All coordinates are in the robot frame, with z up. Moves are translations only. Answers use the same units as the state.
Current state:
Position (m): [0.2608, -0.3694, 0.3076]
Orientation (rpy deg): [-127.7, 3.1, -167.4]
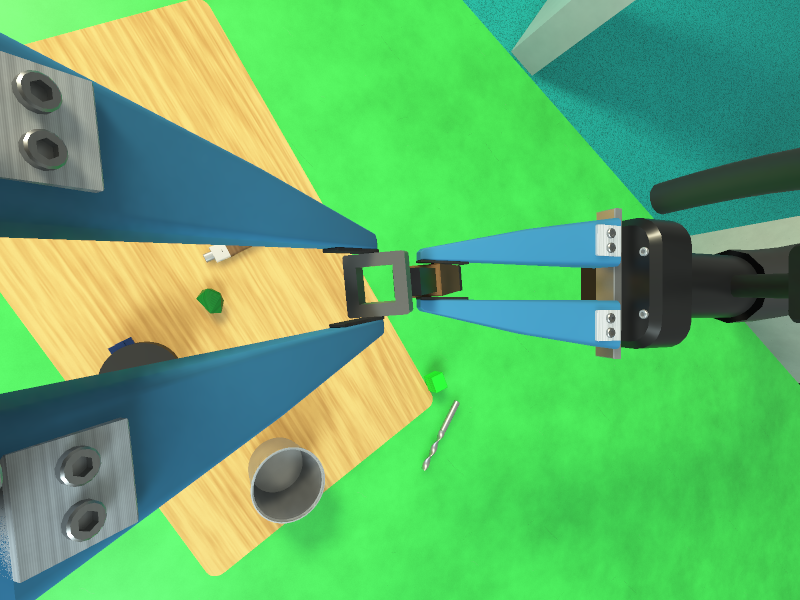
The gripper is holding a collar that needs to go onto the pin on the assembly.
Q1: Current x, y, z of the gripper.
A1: [0.2608, -0.3694, 0.3076]
